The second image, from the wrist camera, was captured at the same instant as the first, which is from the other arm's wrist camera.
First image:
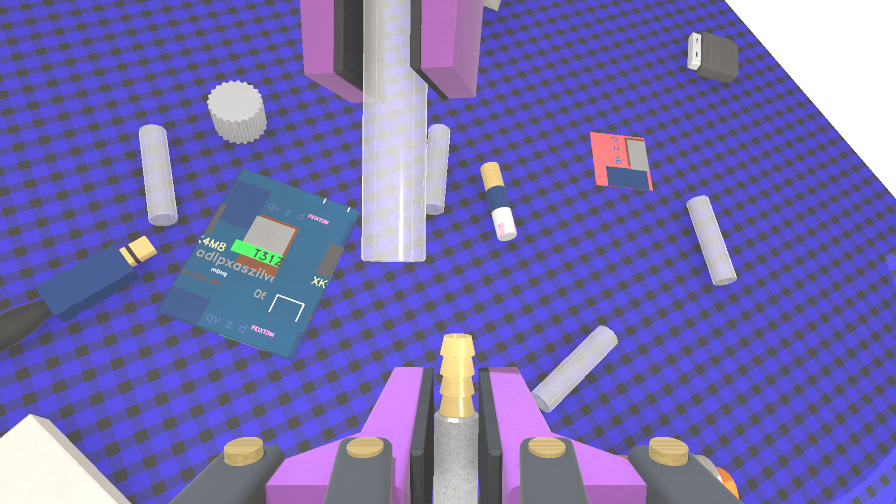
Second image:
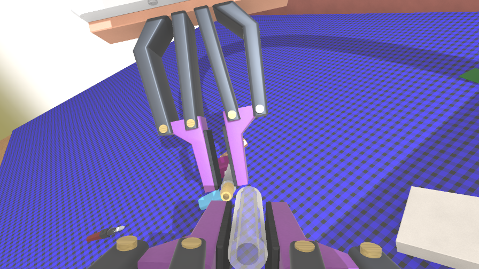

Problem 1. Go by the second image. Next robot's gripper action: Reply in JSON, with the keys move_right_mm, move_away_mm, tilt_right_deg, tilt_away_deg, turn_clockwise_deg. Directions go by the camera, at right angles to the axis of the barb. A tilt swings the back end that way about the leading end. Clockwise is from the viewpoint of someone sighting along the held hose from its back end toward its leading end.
{"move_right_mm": -11.3, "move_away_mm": 5.8, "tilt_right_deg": 0, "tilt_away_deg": 0, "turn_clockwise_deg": 0}
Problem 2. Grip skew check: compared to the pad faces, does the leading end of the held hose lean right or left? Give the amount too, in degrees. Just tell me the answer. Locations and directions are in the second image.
0°
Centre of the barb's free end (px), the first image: [457, 335]
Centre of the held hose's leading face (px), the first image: [393, 260]
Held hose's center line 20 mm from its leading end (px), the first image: [394, 156]
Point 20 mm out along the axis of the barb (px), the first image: [459, 234]
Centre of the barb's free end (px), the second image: [226, 196]
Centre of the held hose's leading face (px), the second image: [248, 198]
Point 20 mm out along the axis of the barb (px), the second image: [222, 210]
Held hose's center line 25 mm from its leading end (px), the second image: [248, 219]
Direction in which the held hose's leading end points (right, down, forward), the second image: [0.02, -0.12, 0.99]
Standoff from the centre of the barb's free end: 1.47 cm
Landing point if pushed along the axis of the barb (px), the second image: [249, 189]
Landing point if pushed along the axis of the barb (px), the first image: [392, 336]
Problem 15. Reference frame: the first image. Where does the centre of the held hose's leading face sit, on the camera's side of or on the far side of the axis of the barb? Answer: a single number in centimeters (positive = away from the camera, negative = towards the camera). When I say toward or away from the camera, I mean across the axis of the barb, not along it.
-0.10
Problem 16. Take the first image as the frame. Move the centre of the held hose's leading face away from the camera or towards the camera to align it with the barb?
Away
